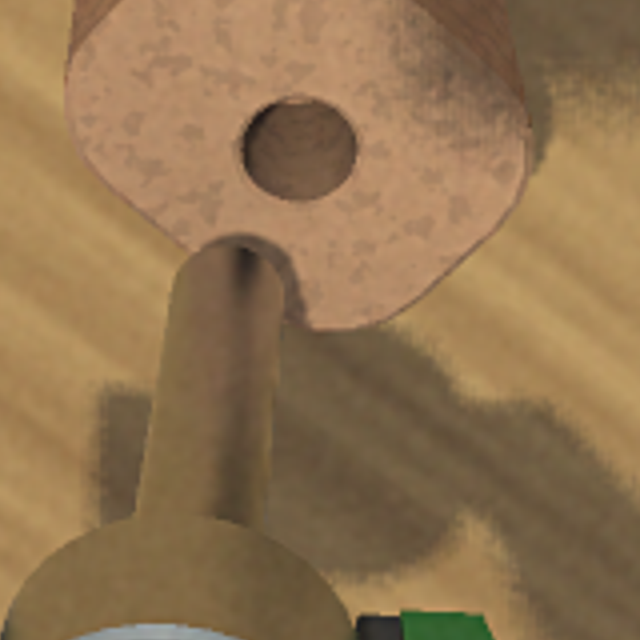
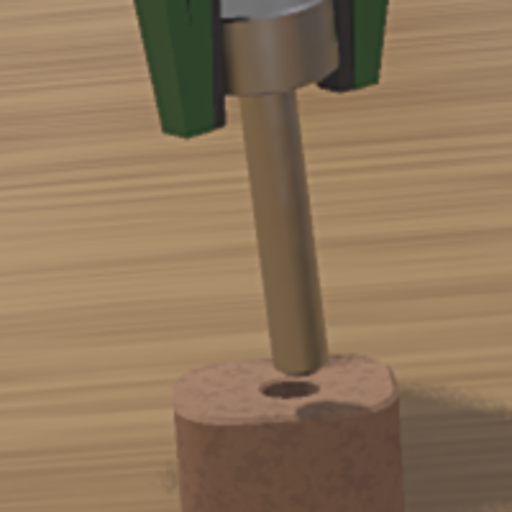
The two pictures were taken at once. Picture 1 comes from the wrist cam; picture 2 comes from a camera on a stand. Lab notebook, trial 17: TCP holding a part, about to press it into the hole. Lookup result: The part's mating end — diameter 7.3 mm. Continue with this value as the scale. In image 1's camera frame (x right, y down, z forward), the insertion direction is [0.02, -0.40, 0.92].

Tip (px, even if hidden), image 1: (228, 287)
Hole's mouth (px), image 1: (299, 153)
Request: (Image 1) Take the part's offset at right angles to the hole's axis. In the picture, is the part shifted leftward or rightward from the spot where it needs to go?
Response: It's shifted leftward.
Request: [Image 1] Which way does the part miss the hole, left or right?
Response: left
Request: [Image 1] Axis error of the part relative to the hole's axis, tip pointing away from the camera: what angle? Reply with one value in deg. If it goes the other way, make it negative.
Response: 1
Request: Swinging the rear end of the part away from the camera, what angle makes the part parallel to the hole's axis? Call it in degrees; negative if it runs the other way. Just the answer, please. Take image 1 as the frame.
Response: 1
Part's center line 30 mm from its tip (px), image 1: (195, 548)
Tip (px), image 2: (302, 369)
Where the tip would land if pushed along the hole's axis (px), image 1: (228, 246)
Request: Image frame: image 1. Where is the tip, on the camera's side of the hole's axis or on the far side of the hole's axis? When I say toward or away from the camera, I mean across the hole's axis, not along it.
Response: Far side
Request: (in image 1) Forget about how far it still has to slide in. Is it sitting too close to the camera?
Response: No
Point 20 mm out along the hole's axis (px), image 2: (282, 245)
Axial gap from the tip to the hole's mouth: 5 mm
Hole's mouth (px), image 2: (291, 387)
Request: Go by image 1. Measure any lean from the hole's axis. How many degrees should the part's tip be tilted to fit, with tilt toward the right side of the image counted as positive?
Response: -3°
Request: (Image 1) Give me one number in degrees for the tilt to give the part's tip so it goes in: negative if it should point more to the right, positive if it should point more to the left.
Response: +3°
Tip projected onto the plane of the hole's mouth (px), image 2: (304, 408)
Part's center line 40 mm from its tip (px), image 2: (265, 79)
